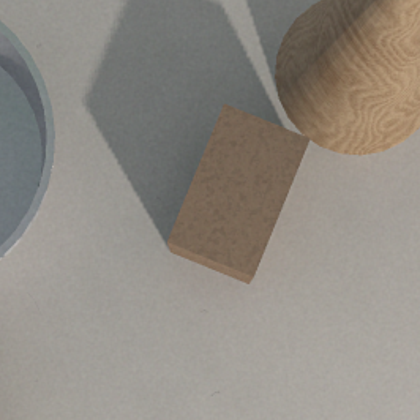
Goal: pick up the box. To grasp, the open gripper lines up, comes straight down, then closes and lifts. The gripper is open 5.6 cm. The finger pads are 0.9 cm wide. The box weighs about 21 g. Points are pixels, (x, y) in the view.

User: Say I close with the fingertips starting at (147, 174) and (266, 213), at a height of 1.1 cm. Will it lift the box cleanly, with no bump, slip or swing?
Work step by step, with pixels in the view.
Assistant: Way in: a finger hits the box at (274, 195).
Answer: No.
